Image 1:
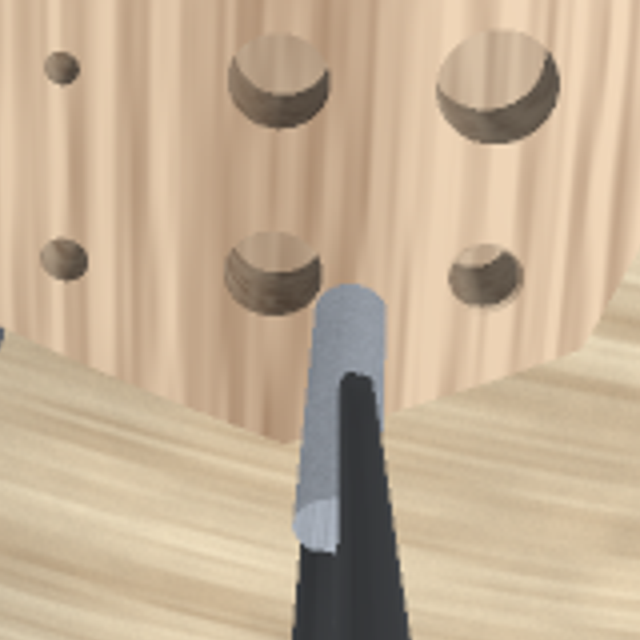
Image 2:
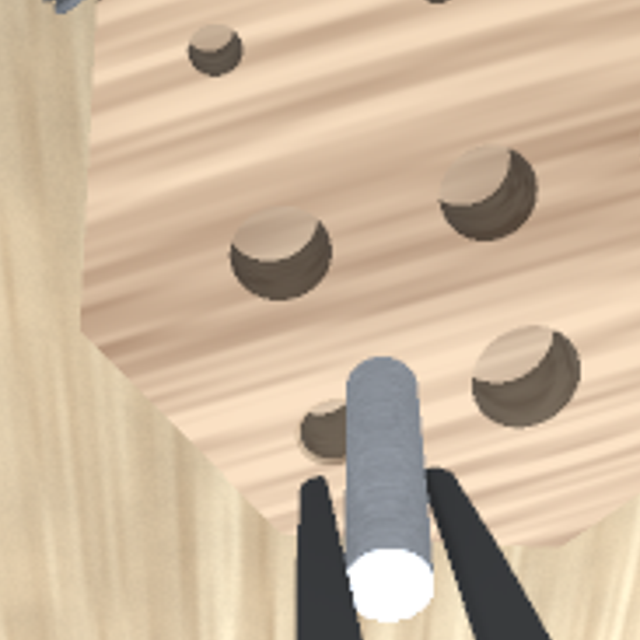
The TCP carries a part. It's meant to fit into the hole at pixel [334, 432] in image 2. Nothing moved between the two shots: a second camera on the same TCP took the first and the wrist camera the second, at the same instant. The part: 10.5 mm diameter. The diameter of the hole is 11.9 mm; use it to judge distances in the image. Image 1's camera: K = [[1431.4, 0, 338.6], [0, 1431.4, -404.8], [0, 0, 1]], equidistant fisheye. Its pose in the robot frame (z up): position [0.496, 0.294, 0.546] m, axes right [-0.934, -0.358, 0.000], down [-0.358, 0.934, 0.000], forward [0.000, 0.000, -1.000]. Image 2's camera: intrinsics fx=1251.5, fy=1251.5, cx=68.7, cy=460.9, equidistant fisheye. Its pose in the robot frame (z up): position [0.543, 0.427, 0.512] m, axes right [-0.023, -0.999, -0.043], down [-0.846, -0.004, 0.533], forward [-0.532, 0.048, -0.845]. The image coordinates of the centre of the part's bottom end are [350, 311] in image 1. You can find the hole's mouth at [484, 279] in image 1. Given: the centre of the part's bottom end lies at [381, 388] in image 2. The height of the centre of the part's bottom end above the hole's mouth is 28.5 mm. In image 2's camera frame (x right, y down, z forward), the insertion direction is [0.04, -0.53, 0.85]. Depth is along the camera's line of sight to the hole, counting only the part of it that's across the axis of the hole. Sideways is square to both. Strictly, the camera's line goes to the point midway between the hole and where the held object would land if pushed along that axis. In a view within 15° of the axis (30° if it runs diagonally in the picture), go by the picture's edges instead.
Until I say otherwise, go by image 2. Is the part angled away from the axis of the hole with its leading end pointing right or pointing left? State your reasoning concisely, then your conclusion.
Leading end at [381, 388]
30 mm back along its center line: [386, 505]
If it were straight, that would be at [422, 505]
The difference has a component of 34.2 px left
At about 7.95 px/mm, that's 34.2 / 7.95 = 4.3 mm
Its rear end leans asin(4.3 / 30) = 8° that way, so its leading end points right
So: right
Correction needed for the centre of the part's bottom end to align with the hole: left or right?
left
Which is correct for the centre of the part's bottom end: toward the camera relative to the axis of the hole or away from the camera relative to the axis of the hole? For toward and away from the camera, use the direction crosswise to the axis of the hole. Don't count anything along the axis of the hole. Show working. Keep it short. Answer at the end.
Image 2: leading end at [381, 388], hole at [334, 432]
Image 1: leading end at [350, 311], hole at [484, 279]
Let g be the gap along the axis, d the offset away from image 2's camera, and s the offset to the right in image 2
s ≈ 9.3 mm
In image 2 it looks -4.4 mm out along the axis: 0.53 g + 0.85 d - 0.03 s = -4.4
In image 1 it looks -20.1 mm across the axis (right is positive): 0.98 d + 0.22 s = -20.1
Solving: g = 28.5 mm, d = -22.6 mm
So: toward
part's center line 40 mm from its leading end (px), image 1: [338, 494]
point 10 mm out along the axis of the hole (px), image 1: [489, 306]
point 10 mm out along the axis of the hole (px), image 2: [342, 463]
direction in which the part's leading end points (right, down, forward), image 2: [0.19, -0.54, 0.82]
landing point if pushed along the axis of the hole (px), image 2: [351, 304]
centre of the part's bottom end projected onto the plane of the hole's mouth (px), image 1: [349, 231]
